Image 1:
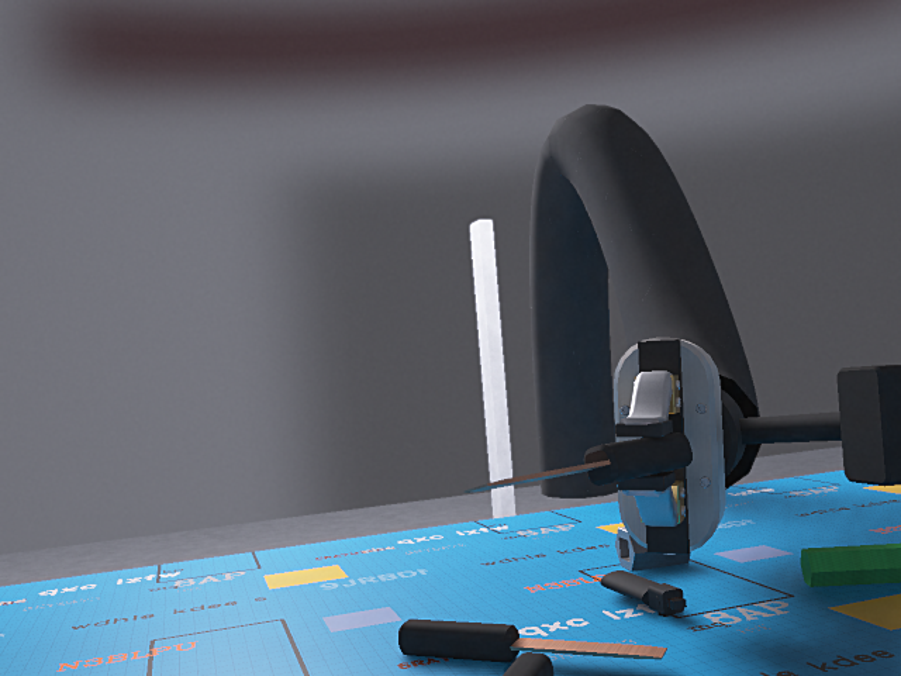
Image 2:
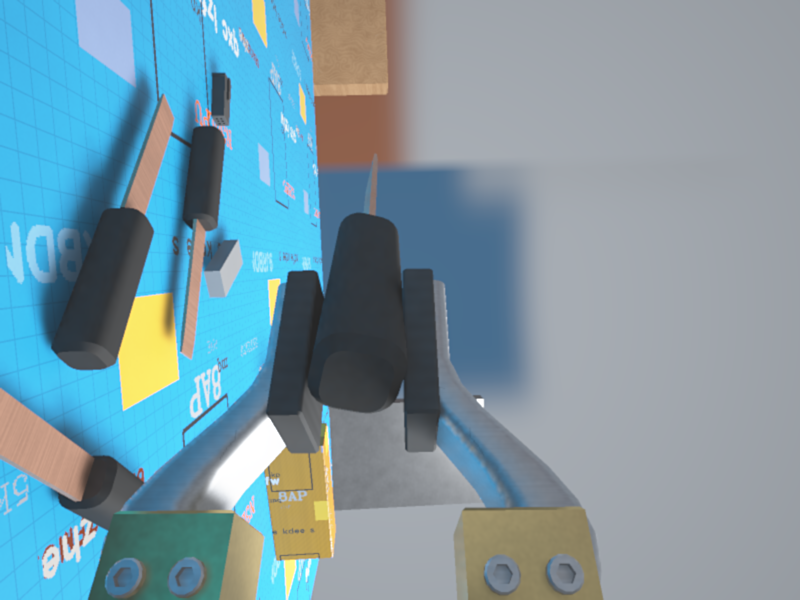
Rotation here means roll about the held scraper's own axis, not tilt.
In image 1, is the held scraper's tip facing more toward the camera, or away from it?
Toward
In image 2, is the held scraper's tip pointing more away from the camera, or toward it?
Away
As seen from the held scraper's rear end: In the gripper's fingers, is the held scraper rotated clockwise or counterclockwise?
Clockwise
